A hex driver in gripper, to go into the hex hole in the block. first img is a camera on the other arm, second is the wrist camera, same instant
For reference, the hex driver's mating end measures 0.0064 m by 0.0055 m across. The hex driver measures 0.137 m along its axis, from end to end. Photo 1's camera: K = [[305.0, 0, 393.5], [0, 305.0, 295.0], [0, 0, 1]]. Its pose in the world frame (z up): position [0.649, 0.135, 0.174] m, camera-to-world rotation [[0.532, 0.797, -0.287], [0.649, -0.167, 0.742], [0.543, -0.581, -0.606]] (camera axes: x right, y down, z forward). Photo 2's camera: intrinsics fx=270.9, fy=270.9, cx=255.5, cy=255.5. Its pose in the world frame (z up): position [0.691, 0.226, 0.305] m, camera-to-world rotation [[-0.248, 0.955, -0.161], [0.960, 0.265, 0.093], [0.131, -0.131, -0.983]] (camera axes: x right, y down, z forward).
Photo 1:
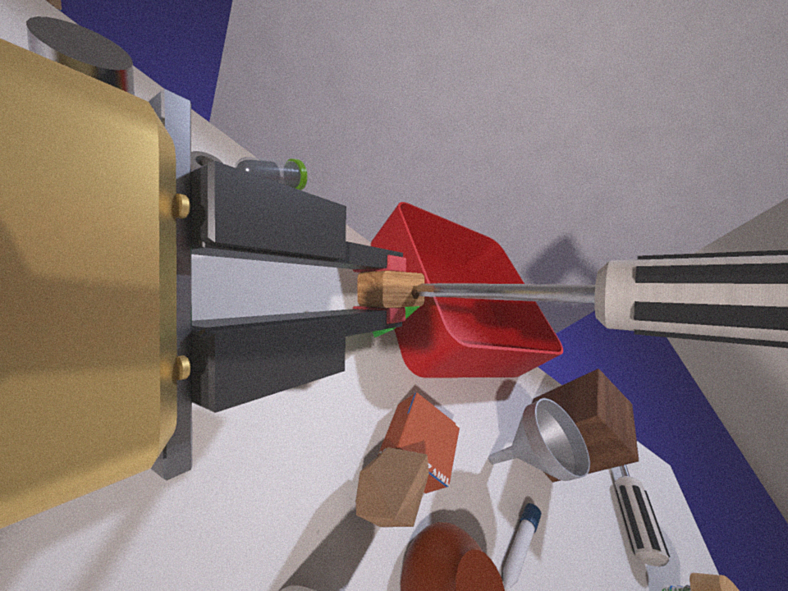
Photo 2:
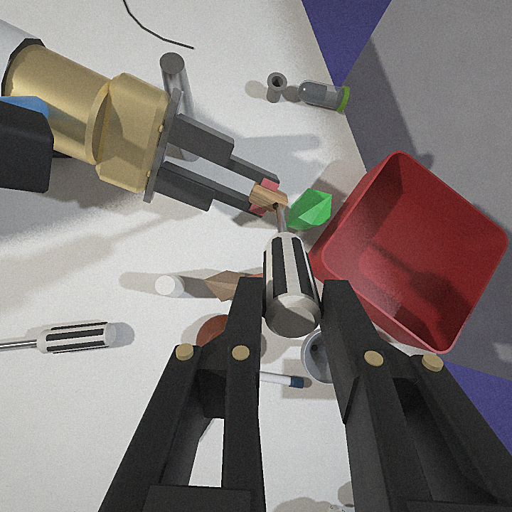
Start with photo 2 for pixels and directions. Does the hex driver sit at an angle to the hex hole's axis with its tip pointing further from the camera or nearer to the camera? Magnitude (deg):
nearer, 1.2 degrees
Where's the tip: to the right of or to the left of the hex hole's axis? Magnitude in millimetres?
right, 3 mm
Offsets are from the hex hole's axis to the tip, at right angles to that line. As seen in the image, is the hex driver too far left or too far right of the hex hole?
Too far right
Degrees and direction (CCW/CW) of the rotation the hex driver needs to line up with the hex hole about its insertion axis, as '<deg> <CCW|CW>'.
17.3 CW
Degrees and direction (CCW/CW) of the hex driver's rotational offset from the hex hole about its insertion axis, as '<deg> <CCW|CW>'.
17.3 CCW
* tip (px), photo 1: (419, 289)
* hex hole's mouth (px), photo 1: (415, 292)
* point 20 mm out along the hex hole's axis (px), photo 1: (451, 293)
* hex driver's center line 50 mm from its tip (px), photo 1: (526, 292)
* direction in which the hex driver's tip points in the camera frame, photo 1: [-0.77, -0.03, 0.64]
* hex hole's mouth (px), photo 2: (276, 206)
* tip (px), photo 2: (279, 206)
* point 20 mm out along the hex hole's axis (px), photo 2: (276, 214)
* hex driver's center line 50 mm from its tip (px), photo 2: (282, 230)
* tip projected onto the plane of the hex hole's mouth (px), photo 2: (279, 205)
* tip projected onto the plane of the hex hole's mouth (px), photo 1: (418, 289)
